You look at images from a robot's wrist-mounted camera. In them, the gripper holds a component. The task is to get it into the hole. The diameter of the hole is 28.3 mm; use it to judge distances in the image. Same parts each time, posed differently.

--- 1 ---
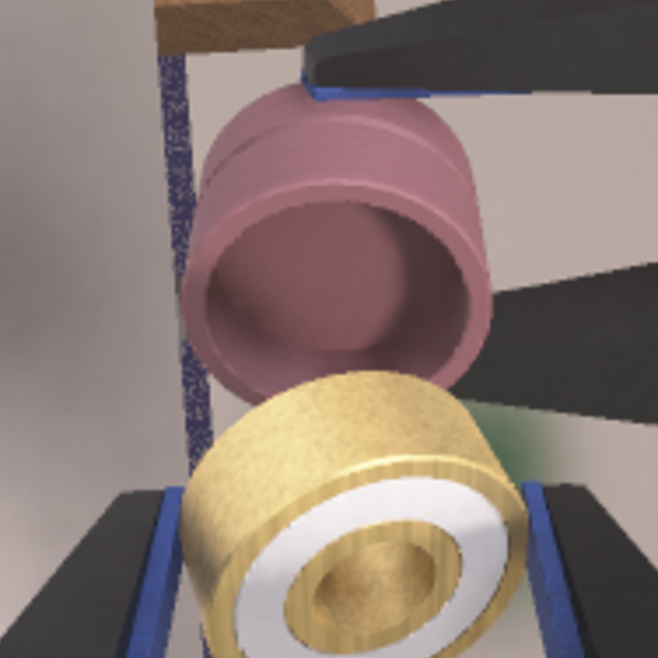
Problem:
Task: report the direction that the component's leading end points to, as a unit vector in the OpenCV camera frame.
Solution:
[-0.33, -0.53, 0.78]

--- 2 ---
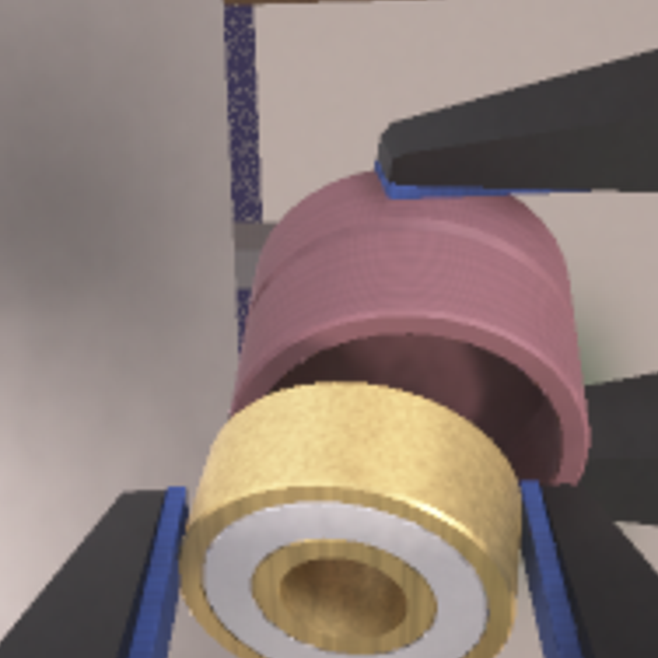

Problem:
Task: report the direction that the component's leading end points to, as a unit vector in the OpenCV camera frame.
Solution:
[0.13, -0.62, 0.77]

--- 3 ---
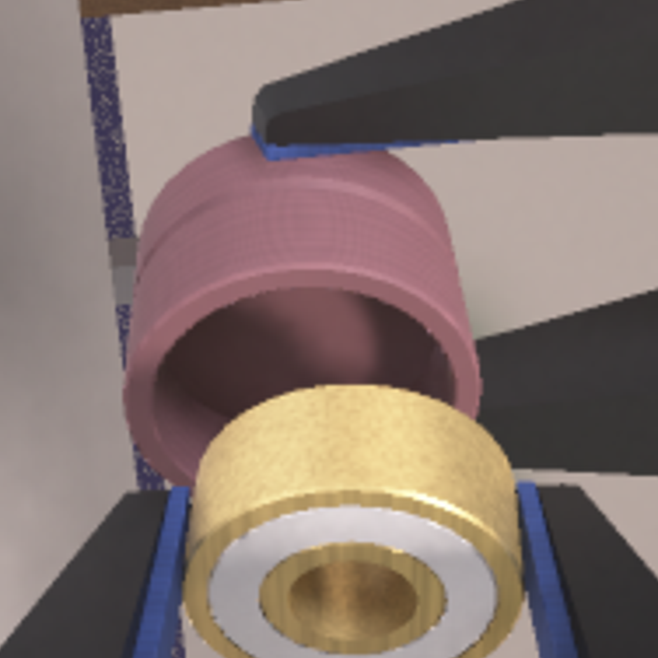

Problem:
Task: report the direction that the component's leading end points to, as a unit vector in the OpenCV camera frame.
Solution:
[0.00, -0.63, 0.78]

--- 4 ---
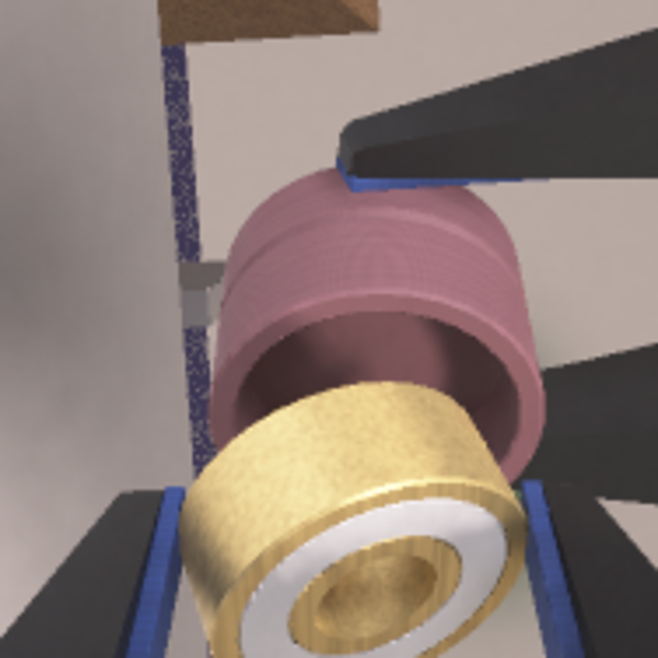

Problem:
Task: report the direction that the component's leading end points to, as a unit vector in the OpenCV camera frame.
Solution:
[-0.36, -0.62, 0.70]

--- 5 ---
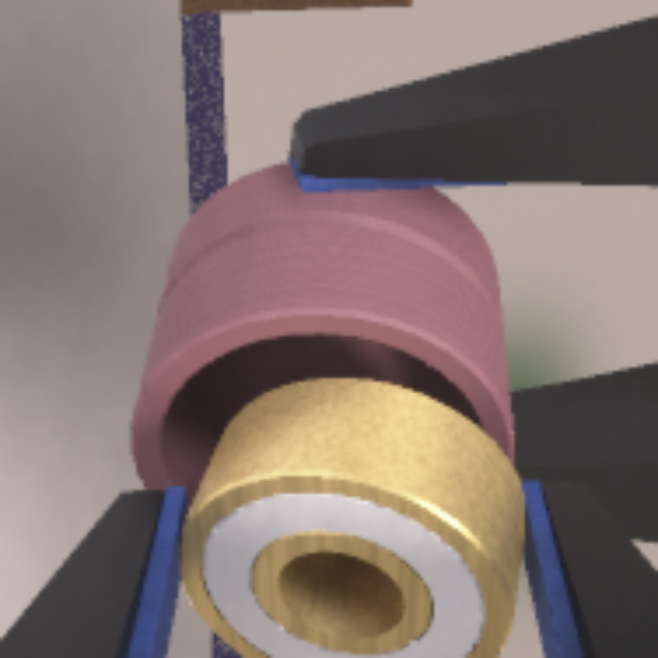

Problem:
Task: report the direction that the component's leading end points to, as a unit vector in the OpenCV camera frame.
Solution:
[0.19, -0.59, 0.79]

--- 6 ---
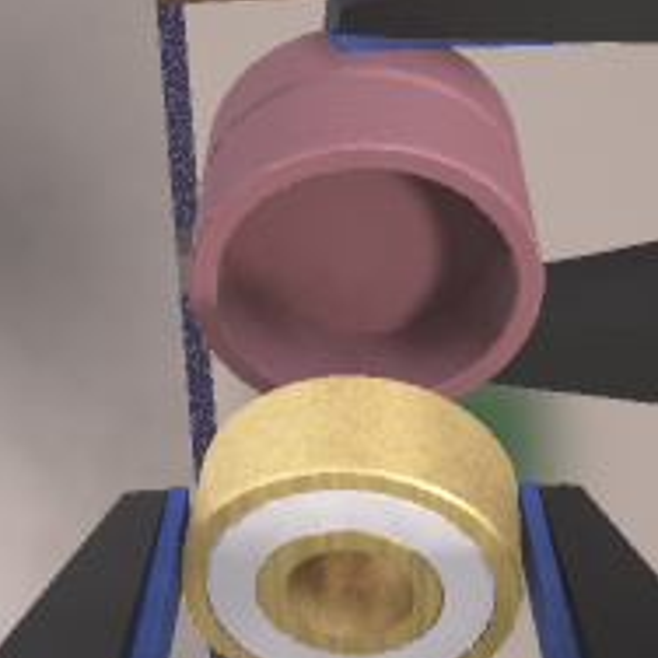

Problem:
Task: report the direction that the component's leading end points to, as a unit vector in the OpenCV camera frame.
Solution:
[0.05, -0.57, 0.82]

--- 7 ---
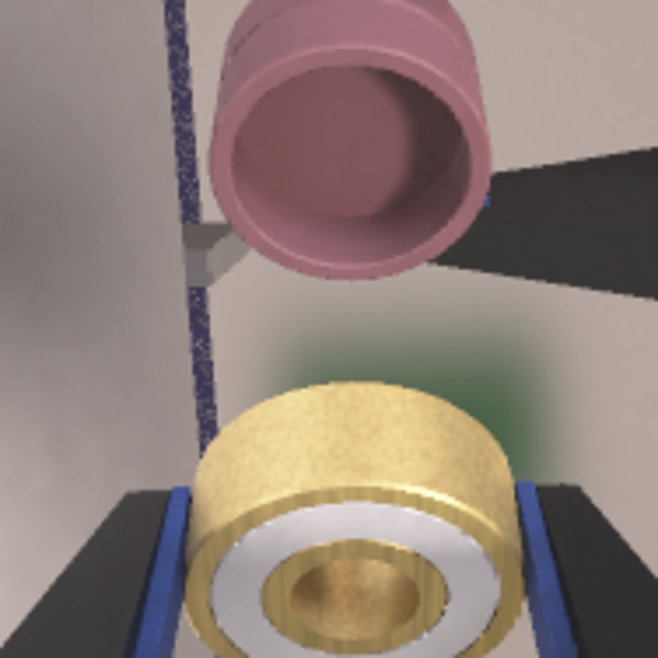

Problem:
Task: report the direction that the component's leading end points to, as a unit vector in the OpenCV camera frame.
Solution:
[-0.03, -0.62, 0.79]

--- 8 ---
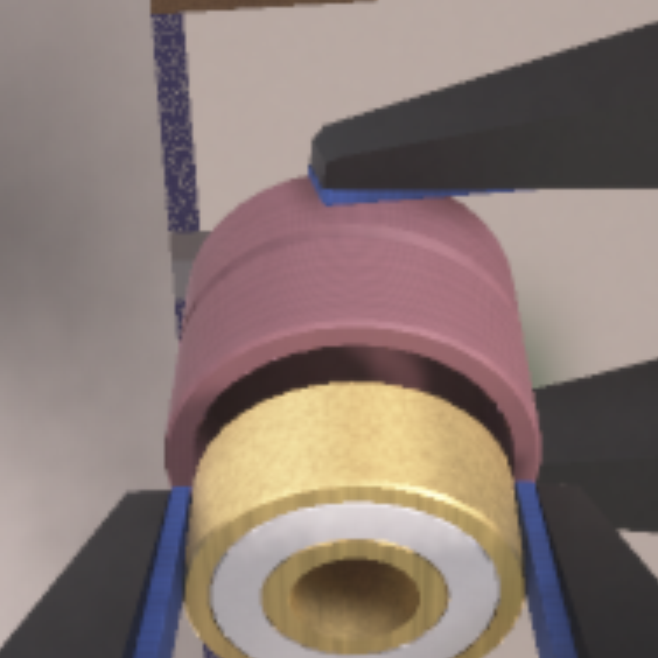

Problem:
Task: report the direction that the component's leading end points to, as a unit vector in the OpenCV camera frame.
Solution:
[-0.03, -0.62, 0.79]
